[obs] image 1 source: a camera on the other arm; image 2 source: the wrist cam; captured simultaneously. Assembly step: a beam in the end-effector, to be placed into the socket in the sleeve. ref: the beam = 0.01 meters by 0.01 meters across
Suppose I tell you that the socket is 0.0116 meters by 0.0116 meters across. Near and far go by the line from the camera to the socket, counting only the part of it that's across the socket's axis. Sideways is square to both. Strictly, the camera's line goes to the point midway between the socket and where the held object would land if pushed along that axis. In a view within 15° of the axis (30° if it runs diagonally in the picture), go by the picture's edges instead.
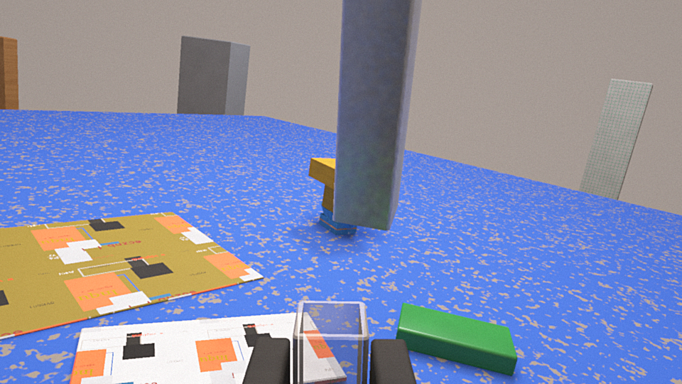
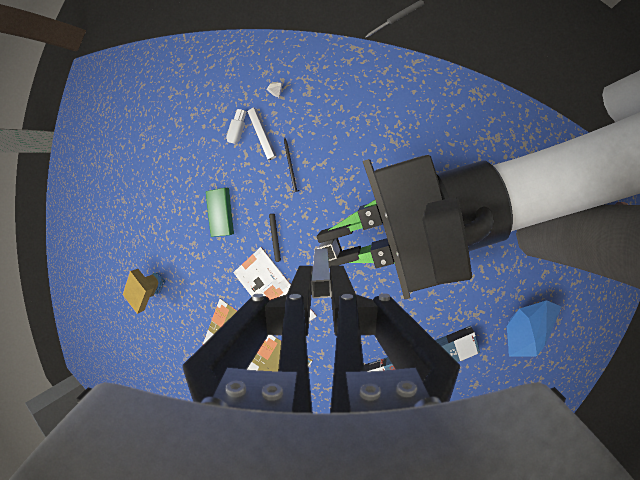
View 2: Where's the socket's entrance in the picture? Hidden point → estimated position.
[326, 253]
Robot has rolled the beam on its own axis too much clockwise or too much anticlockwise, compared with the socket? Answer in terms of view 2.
clockwise
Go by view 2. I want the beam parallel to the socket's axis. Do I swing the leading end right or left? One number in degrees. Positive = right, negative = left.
7
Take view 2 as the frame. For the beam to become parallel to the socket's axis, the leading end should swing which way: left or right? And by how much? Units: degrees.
7° right
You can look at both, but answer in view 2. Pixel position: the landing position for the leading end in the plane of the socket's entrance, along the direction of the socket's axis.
[326, 246]
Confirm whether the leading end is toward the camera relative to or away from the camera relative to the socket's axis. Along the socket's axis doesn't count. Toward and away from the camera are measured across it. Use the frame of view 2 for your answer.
Toward
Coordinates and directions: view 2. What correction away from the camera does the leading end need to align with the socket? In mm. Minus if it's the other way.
5.3
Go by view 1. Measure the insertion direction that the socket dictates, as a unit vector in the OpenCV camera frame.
[-0.02, 0.97, 0.25]
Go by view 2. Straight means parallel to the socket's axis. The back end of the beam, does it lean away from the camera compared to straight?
No
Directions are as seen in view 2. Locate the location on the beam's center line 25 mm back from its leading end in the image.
[321, 263]
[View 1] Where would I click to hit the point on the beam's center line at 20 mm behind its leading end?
[375, 102]
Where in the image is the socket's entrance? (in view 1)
[331, 317]
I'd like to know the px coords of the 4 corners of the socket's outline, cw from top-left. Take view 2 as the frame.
[318, 249], [330, 245], [335, 257], [322, 261]
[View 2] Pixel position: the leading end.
[321, 254]
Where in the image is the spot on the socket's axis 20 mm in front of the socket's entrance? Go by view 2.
[322, 261]
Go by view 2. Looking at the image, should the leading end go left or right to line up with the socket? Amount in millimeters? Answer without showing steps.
3.2 mm right
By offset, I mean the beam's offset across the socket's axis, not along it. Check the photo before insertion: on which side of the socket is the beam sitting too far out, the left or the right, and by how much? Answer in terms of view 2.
The left, 3.2 mm
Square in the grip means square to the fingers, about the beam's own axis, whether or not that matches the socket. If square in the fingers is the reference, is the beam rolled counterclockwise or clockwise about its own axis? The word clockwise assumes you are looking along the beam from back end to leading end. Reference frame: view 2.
Counterclockwise
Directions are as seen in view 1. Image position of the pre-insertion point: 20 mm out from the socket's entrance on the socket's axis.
[333, 219]
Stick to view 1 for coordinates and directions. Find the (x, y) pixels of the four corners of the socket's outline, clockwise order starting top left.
[303, 302], [359, 303], [362, 334], [299, 333]
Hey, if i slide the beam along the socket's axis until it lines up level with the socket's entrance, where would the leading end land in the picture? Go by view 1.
[362, 323]
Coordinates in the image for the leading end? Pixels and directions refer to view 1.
[366, 212]
